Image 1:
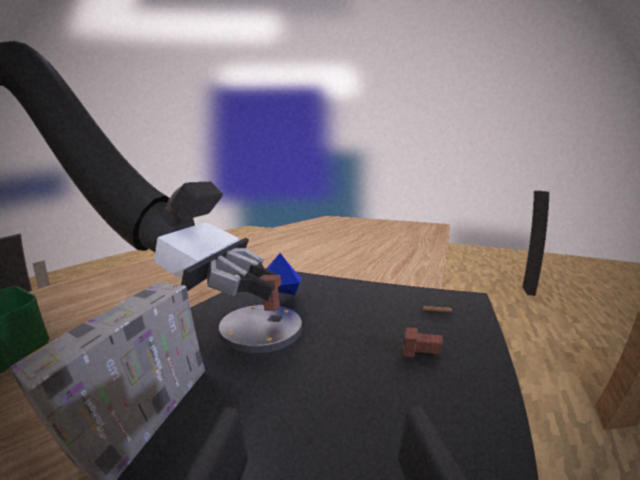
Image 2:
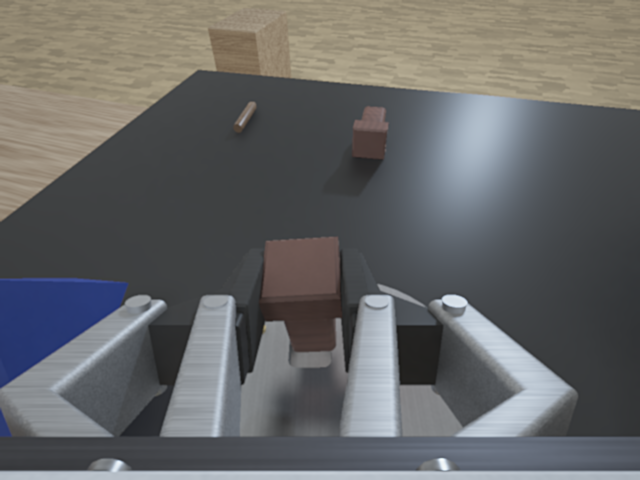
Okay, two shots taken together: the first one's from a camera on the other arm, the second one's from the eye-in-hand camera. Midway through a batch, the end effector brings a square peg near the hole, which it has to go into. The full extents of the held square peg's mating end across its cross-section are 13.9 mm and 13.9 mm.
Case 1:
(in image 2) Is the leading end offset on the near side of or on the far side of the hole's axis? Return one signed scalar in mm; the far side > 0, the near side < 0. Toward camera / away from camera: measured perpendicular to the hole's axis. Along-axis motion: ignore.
-2
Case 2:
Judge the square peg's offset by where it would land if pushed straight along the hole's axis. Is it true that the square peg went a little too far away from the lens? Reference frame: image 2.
No
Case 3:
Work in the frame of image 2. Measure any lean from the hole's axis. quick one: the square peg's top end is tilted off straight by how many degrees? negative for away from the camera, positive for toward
+4°
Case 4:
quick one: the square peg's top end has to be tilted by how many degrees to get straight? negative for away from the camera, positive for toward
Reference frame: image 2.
-4°
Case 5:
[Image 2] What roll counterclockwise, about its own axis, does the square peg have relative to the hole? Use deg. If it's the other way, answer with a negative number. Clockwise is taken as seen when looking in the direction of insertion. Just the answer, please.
0
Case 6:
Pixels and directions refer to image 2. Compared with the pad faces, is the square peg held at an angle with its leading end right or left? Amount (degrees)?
right, 5°
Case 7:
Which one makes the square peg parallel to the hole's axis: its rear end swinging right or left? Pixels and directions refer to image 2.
right
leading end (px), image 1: [272, 308]
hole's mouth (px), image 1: [274, 318]
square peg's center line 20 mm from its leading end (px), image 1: [269, 290]
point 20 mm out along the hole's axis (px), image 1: [273, 301]
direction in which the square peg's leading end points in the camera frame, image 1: [0.07, 0.99, 0.12]
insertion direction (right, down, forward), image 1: [0.01, 0.98, 0.20]
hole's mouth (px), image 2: [310, 347]
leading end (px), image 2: [314, 331]
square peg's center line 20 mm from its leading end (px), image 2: [306, 297]
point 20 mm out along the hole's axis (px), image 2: [307, 314]
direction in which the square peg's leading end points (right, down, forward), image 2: [0.09, 0.65, 0.75]
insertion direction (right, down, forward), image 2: [0.02, 0.71, 0.71]
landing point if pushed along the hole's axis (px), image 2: [315, 351]
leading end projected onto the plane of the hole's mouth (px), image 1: [273, 319]
